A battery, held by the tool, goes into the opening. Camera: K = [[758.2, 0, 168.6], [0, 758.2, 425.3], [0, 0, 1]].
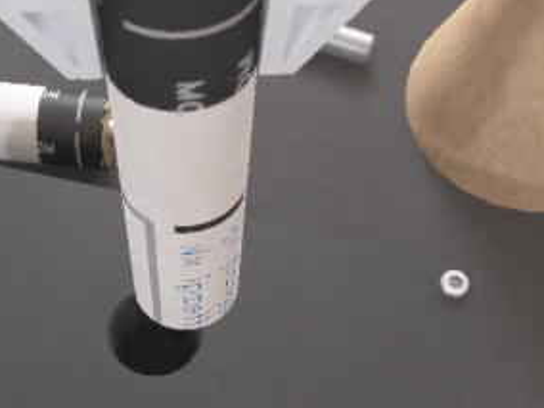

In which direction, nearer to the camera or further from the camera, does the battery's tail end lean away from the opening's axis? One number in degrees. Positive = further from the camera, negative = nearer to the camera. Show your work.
If it were straight, the battery would be seen about 25° from end-on
It's seen about 34° from end-on
Its tail end leans 34 - 25 = 9° further from the camera, so its tip points nearer to the camera
Final answer: 9
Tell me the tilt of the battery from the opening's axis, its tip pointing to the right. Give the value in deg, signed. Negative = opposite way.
0
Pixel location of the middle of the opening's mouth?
(154, 332)
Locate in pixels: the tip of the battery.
(186, 286)
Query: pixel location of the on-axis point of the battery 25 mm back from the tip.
(183, 189)
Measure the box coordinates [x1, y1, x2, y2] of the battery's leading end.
[135, 244, 237, 330]
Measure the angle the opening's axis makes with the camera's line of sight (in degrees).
22
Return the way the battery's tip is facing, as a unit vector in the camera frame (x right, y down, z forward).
[0.03, 0.40, 0.92]
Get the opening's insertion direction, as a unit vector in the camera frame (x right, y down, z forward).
[0.02, 0.26, 0.97]
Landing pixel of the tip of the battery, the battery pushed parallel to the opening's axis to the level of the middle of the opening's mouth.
(186, 331)
